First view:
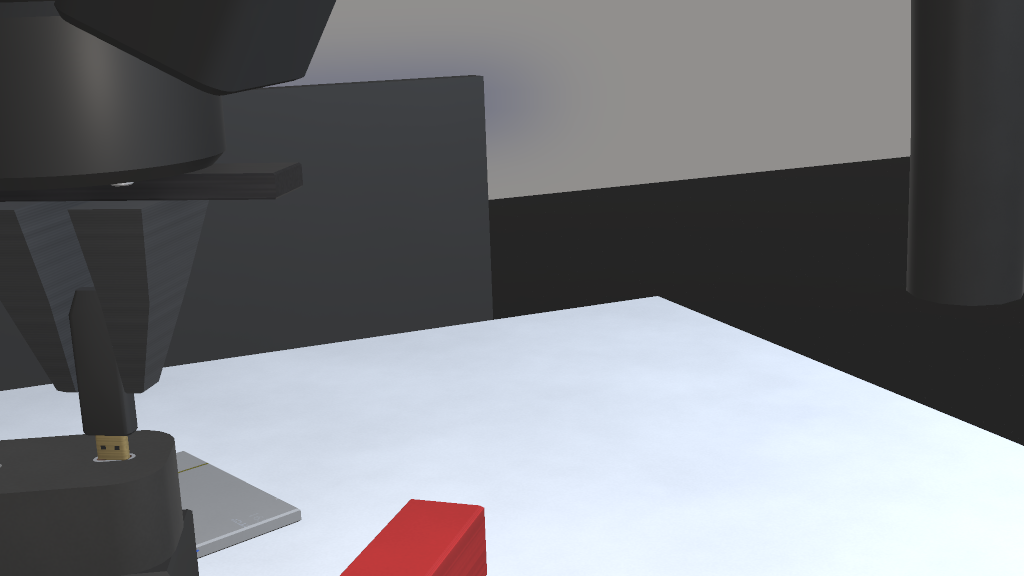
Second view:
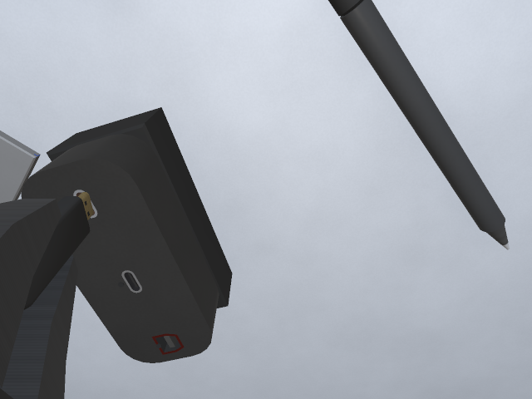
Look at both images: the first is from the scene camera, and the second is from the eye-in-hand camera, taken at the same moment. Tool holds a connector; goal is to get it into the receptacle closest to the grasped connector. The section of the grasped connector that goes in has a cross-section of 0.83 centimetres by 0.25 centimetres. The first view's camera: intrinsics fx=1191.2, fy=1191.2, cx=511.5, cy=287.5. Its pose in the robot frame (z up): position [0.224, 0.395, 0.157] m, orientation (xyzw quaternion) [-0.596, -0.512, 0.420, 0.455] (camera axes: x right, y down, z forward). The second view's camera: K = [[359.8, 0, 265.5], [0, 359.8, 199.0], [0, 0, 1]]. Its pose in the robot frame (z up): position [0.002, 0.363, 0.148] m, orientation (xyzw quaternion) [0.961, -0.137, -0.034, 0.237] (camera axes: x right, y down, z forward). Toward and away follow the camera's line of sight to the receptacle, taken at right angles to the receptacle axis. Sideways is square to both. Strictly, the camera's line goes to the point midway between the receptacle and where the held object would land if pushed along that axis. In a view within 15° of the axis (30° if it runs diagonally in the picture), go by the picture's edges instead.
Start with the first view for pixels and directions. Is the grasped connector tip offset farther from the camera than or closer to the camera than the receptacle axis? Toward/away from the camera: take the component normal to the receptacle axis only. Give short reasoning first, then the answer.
The first view: leading end at [114, 458], receptacle at [114, 457]
The second view: leading end at [87, 203], receptacle at [85, 204]
Let g be the gap along the axis, d the offset away from the first view's camera, and s the offset to the right in the first view
s ≈ -0.1 mm
In the first view it looks -0.2 mm out along the axis: 0.94 g + 0.34 d = -0.2
In the second view it looks -0.6 mm out along the axis: 0.62 g + 0.76 d - 0.19 s = -0.6
Solving: g = 0.1 mm, d = -0.9 mm
So: closer
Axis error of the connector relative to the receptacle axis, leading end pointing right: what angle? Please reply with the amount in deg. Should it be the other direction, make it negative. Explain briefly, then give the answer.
Leading end at [114, 458]
30 mm back along its center line: [100, 343]
If it were straight, that would be at [100, 343]
The difference has a component of 0.0 px left
At about 4.34 px/mm, that's 0.0 / 4.34 = 0.0 mm
Its back end leans asin(0.0 / 30) = 0° that way
So: 0
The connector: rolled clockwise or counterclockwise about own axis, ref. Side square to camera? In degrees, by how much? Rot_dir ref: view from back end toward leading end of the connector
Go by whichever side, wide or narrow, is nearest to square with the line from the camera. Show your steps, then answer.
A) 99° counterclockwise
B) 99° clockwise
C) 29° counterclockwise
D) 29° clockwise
Across its leading end, its midline runs from [98, 458] to [129, 458]
Square to the camera, that would run from [96, 461] to [131, 455]
So it's rolled about 29° clockwise
So: D
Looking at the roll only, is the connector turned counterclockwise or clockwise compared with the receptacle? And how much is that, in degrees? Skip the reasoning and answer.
16° clockwise
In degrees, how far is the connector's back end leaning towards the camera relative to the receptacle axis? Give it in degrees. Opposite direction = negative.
0
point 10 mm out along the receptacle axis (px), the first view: [109, 420]
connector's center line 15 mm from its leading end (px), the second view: [63, 229]
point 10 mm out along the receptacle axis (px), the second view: [70, 220]
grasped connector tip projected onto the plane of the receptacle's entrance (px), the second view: [88, 203]
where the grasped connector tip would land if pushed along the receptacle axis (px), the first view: [114, 459]
